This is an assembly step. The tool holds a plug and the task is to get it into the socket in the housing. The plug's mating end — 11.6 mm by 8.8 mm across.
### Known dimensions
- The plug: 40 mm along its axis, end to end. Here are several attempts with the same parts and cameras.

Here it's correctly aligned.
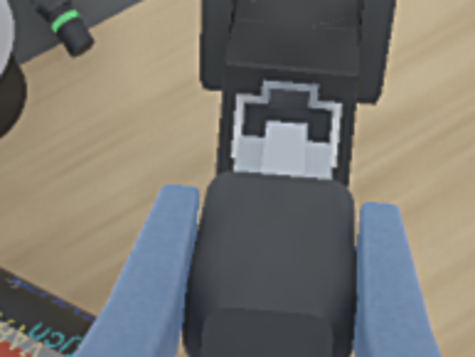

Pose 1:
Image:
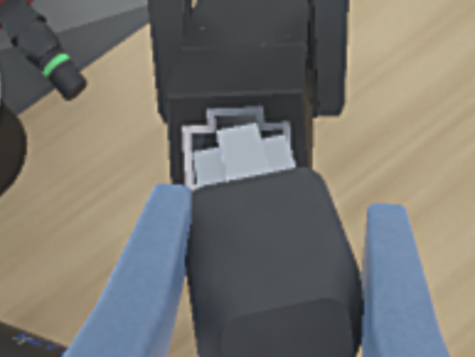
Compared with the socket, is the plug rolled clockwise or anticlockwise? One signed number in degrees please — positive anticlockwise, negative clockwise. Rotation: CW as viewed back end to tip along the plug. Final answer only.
4.3

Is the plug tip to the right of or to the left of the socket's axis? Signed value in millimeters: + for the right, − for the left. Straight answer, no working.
0.8

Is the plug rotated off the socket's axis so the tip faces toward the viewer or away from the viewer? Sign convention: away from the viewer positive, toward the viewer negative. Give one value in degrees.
2.6

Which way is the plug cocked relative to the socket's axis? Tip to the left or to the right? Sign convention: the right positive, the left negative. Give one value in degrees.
-10.2
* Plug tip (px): (242,167)
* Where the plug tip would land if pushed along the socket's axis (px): (245,146)
